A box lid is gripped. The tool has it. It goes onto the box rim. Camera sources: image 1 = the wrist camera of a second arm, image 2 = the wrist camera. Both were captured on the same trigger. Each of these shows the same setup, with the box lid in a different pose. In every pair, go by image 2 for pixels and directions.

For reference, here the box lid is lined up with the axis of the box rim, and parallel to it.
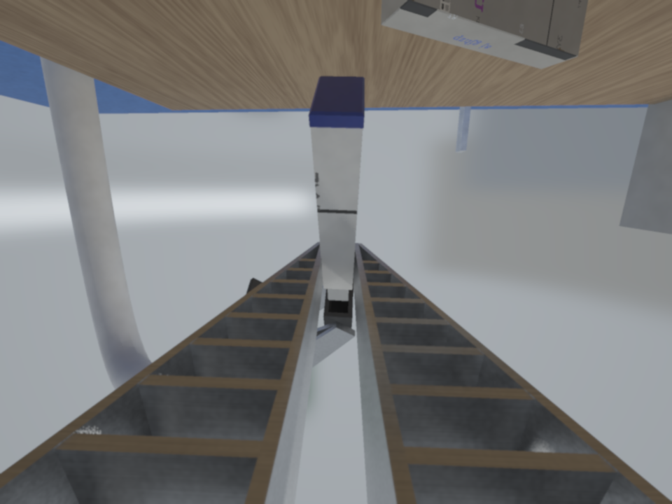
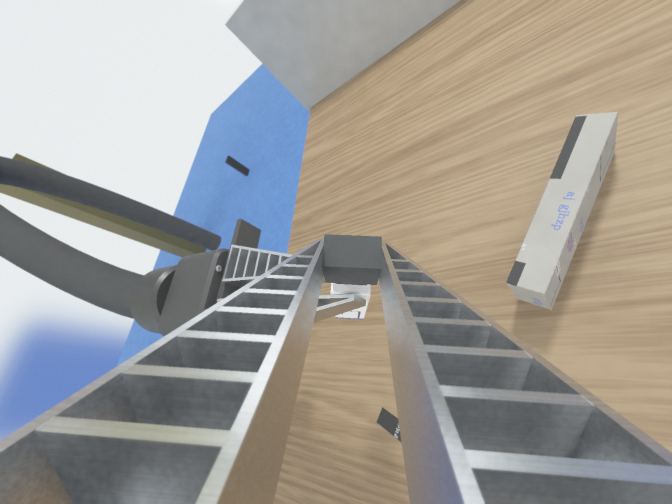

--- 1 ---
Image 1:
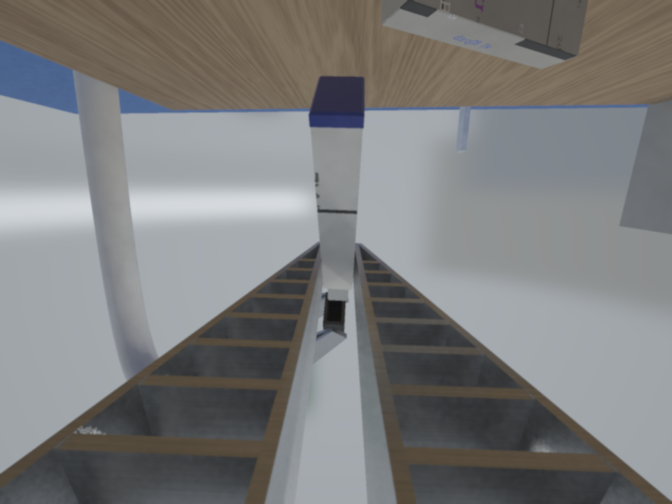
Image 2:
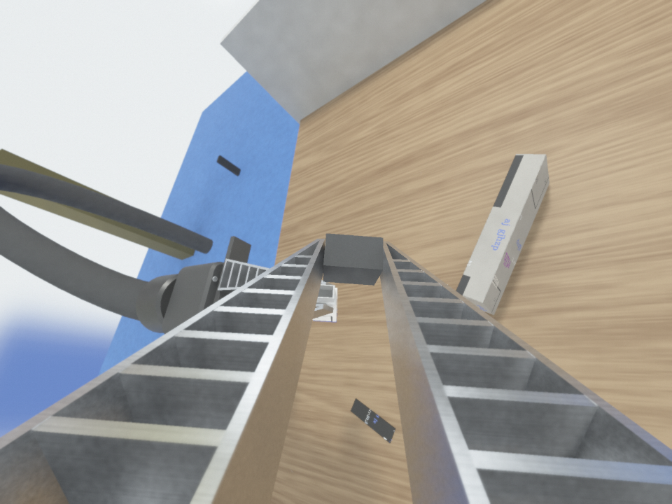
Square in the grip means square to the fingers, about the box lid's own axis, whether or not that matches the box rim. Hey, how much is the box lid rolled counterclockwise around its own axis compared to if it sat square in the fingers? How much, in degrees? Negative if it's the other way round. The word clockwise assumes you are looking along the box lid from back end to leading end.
0.0
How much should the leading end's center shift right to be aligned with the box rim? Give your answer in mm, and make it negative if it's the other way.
-17
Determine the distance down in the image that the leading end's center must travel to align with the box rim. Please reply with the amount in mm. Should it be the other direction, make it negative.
-5
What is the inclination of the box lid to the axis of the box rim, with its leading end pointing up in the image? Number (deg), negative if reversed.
+0.1
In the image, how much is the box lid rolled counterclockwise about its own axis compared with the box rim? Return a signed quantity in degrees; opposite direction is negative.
0.0

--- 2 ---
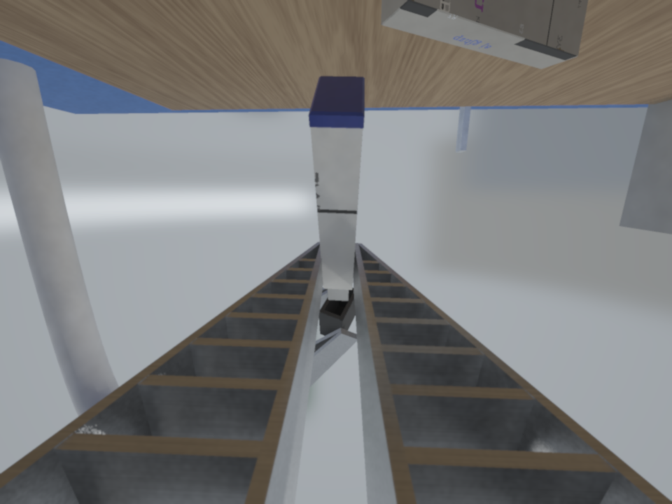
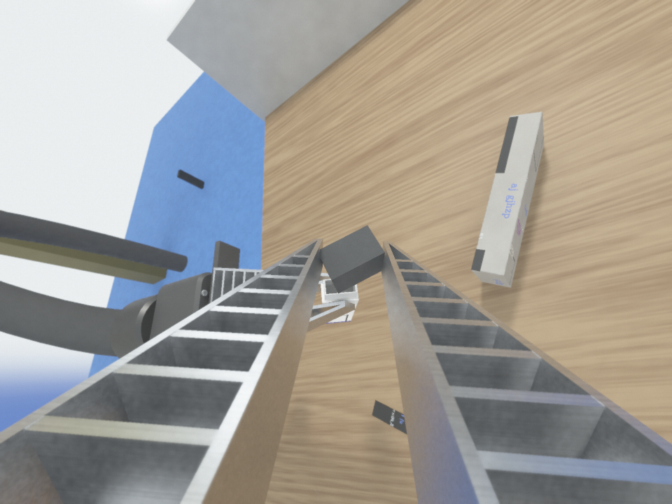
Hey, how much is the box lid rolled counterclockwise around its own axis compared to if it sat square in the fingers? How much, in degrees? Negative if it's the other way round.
+30.0
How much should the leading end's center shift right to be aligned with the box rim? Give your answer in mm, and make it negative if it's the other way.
-6
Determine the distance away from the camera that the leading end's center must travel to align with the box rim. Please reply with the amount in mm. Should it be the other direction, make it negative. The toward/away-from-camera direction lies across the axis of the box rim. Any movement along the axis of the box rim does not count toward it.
-1
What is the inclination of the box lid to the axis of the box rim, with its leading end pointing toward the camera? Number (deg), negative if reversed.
-2.4
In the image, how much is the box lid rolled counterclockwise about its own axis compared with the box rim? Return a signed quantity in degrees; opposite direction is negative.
+20.8

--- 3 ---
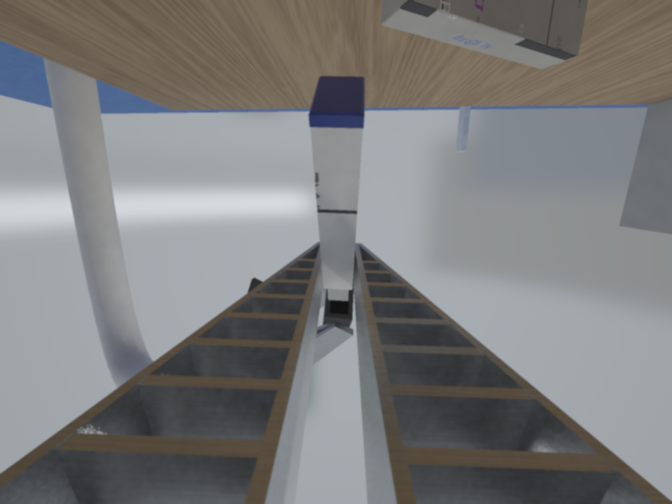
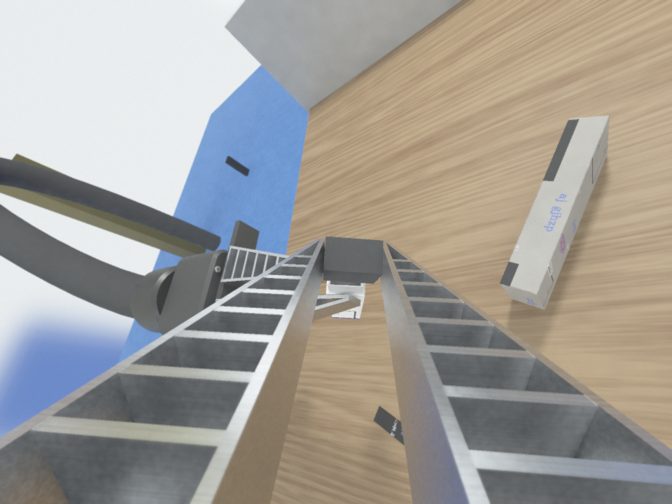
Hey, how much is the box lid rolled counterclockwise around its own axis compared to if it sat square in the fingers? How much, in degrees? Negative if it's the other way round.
-0.3
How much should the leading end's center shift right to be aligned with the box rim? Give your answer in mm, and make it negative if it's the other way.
-2
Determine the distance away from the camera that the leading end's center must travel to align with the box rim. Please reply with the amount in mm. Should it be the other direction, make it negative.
0
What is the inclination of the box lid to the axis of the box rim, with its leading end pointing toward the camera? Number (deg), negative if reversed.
-6.7
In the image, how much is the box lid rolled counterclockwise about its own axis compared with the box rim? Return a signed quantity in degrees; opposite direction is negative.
0.0

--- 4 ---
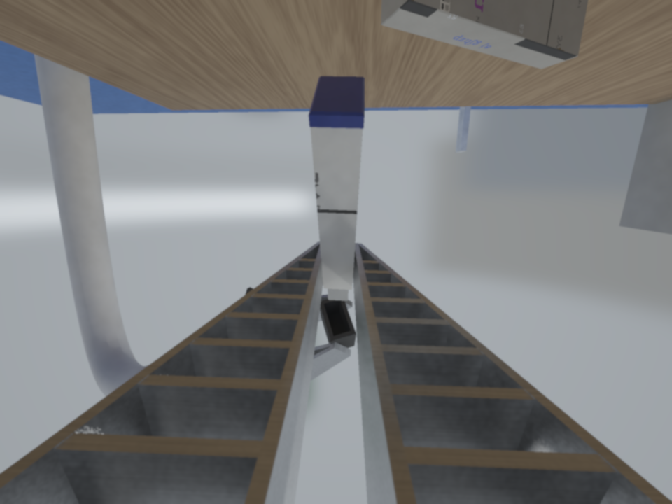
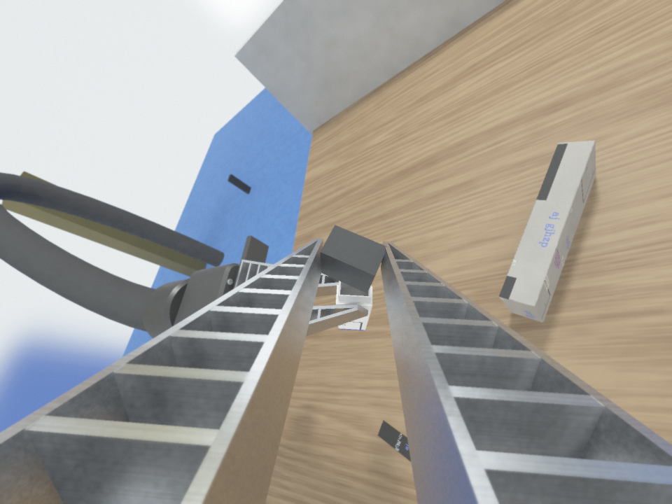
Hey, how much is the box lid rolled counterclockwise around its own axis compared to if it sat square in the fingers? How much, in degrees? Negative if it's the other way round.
-21.1
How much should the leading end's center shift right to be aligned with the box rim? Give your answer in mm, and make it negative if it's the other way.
+3
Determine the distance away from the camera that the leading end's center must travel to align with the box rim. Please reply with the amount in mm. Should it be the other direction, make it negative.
+1
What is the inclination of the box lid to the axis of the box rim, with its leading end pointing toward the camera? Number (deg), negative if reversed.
-0.2
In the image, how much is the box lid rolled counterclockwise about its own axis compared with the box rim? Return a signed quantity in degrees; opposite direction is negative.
-21.0

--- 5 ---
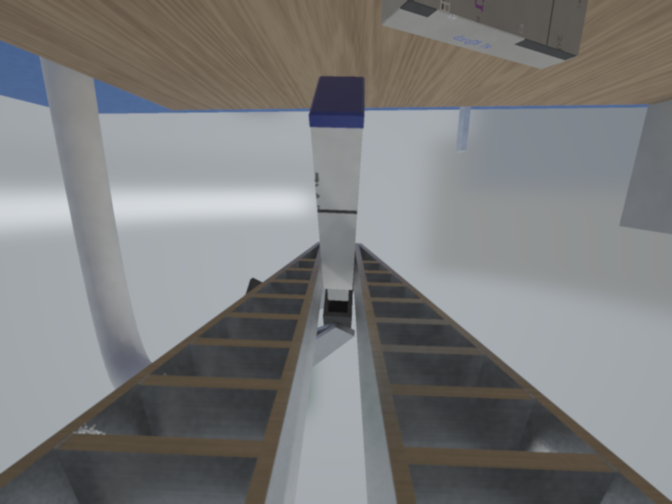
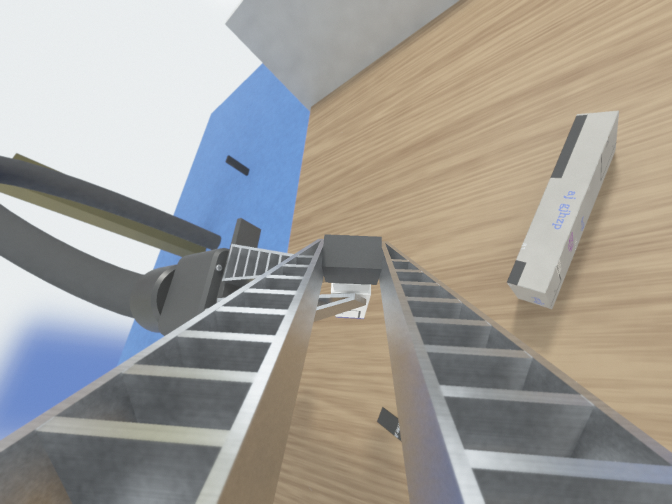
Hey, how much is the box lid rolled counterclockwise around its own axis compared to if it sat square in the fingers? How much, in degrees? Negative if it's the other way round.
0.0
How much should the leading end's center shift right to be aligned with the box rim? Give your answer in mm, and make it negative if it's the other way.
0
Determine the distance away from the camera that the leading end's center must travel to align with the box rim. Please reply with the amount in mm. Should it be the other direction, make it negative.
0
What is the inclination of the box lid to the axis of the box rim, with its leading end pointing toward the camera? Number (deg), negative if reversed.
-0.2
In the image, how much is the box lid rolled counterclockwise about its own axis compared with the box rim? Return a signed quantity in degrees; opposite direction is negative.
0.0
